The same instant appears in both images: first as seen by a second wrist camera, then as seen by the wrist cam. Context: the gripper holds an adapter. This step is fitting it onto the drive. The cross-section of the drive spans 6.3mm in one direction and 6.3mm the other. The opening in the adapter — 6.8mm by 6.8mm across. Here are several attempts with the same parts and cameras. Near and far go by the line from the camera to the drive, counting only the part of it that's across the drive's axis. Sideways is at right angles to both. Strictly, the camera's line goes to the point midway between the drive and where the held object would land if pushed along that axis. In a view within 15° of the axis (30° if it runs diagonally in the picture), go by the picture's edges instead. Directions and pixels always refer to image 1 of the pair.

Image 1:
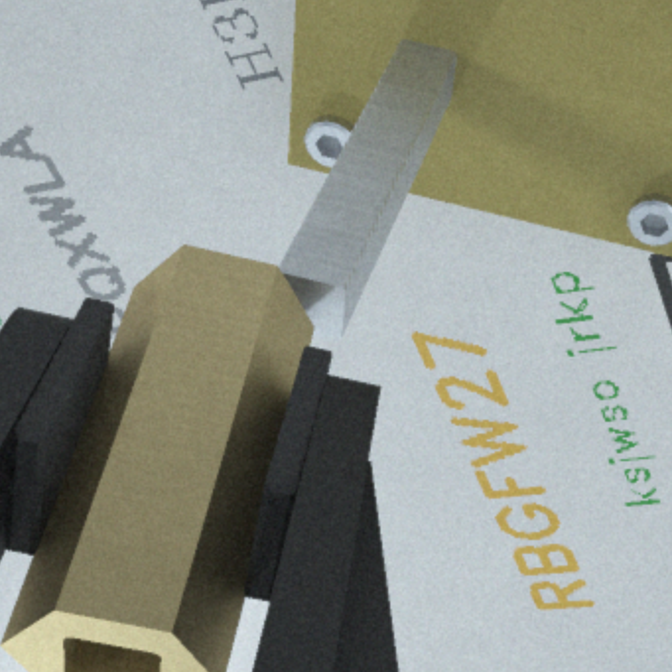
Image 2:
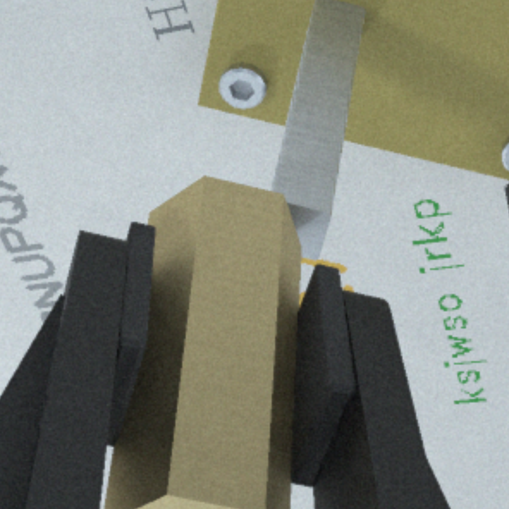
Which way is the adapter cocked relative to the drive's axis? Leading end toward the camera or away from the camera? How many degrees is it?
Toward, 5.8°
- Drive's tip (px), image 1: (308, 307)

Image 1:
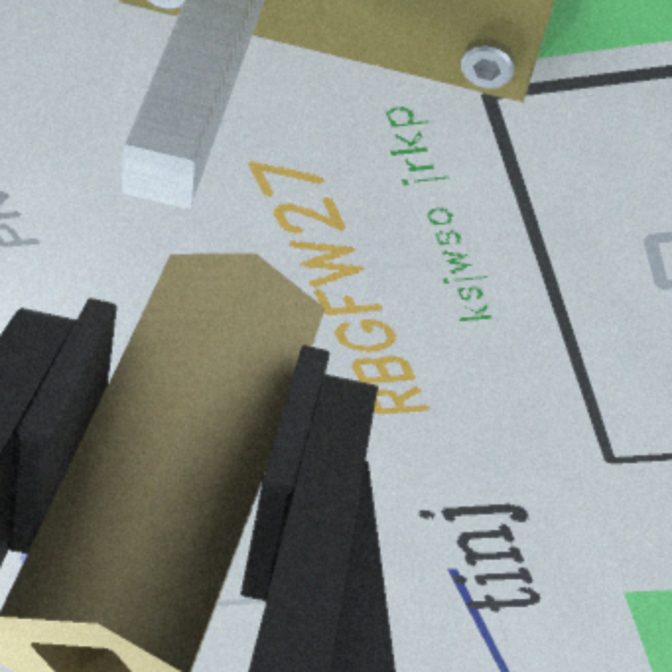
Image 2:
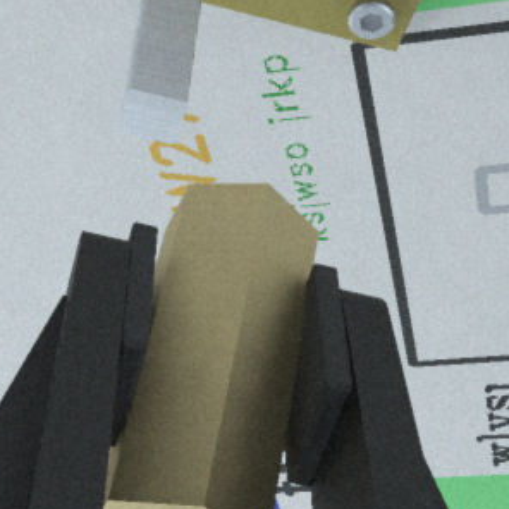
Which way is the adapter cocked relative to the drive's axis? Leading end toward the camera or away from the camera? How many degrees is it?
Toward, 3.3°
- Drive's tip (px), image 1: (157, 177)

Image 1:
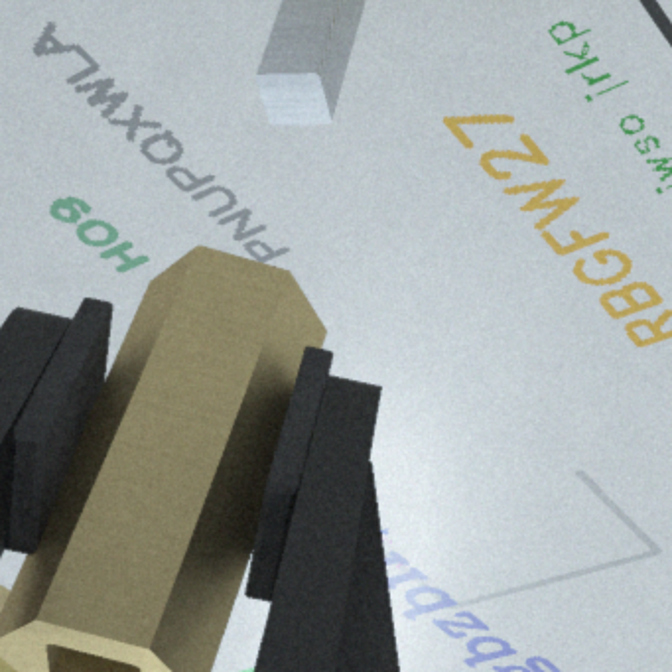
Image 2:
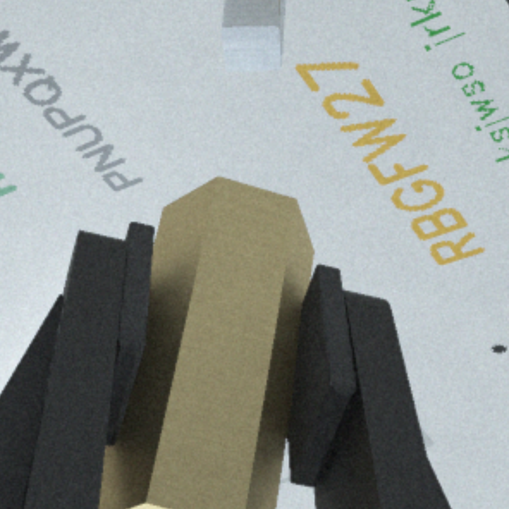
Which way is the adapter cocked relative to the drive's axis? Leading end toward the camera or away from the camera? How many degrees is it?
Toward, 4.3°
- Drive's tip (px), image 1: (294, 99)
